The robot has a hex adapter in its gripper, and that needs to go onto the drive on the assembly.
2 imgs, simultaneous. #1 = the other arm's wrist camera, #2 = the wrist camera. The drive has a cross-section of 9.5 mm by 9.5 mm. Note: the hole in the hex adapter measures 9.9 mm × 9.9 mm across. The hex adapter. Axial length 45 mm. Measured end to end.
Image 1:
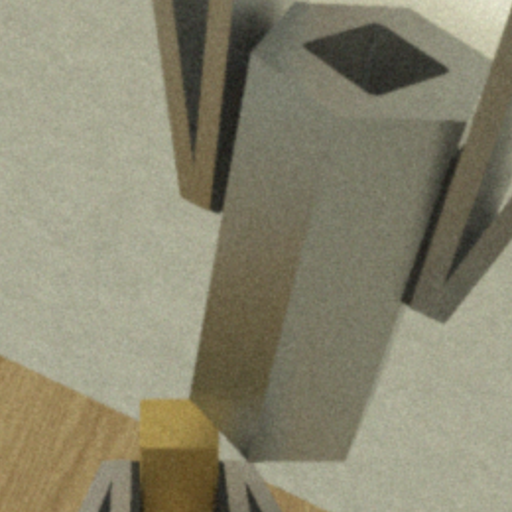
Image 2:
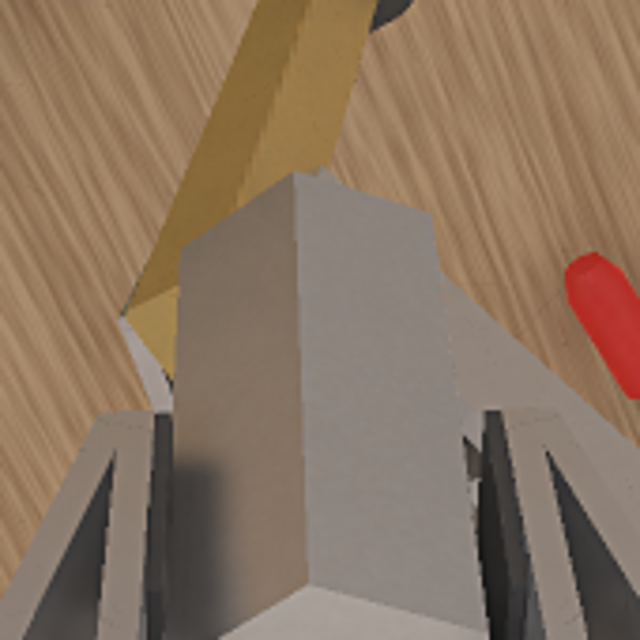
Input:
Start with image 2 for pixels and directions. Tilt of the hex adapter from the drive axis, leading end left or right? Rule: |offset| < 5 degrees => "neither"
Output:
left

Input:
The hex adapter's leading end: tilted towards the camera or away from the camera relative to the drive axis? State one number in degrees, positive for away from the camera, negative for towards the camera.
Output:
-2.1

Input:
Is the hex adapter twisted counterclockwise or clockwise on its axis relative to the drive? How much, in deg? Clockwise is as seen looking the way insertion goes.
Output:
counterclockwise, 35.1 degrees

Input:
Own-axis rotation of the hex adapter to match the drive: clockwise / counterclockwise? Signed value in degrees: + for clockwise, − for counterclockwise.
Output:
35.1

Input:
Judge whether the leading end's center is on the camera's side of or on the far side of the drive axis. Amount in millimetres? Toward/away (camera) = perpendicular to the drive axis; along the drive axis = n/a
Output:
camera's side, 9.5 mm

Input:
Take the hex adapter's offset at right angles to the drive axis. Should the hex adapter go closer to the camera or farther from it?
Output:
Farther
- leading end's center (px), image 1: (281, 400)
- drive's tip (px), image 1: (179, 422)
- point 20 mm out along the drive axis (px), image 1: (182, 281)
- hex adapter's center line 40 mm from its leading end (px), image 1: (361, 109)
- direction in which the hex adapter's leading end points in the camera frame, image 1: [-0.09, 0.68, 0.72]
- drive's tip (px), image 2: (200, 334)
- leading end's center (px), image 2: (316, 288)
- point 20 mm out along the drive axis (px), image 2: (150, 474)
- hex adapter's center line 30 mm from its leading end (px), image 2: (328, 548)
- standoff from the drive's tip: 3.1 mm
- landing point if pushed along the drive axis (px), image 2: (321, 268)
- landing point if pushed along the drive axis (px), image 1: (279, 420)

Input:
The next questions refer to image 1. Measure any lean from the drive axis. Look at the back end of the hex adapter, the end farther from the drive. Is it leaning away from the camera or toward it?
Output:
Toward it

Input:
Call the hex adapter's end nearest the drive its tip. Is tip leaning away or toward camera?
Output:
away
